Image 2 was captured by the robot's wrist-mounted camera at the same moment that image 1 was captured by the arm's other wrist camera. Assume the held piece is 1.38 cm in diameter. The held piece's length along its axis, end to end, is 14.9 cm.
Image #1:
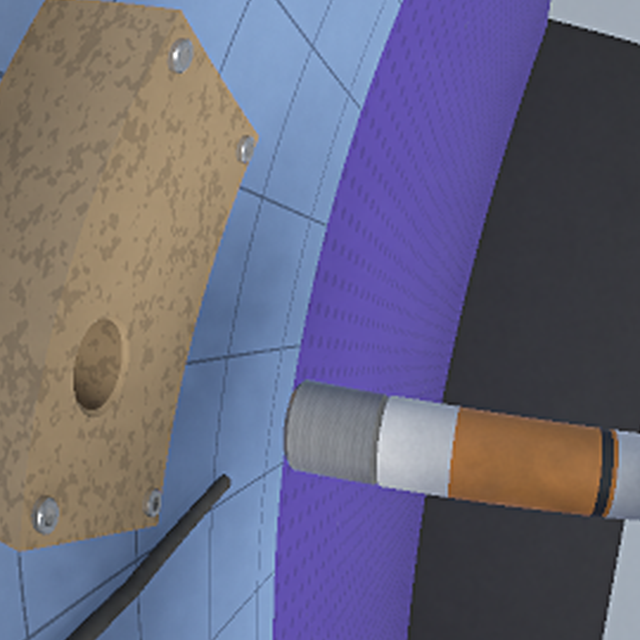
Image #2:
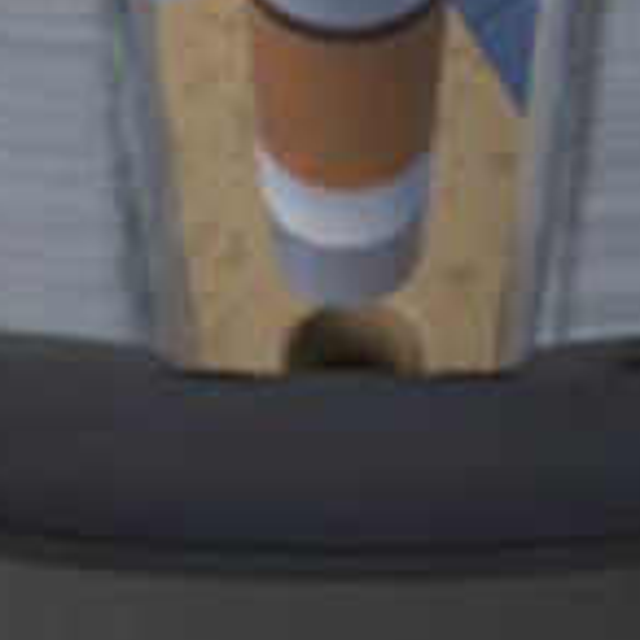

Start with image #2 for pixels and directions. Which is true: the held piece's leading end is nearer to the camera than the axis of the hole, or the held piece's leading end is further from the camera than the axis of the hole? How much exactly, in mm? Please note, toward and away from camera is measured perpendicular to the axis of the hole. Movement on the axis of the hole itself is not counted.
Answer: 0.0 mm
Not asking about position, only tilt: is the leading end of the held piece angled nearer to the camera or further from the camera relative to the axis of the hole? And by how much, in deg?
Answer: nearer, 4°
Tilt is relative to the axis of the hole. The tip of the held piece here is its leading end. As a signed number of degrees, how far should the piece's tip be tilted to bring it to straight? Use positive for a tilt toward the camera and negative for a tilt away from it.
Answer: -4°
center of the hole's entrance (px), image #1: (102, 366)
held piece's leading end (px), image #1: (295, 423)
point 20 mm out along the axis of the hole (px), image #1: (193, 396)
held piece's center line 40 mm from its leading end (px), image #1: (546, 465)
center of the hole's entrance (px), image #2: (357, 353)
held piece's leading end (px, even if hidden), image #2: (346, 244)
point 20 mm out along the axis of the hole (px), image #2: (358, 304)
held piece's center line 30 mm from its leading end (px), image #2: (346, 88)
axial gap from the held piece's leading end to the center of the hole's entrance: 39.2 mm
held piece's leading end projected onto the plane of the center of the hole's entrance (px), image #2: (346, 353)
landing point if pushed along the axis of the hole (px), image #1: (100, 362)
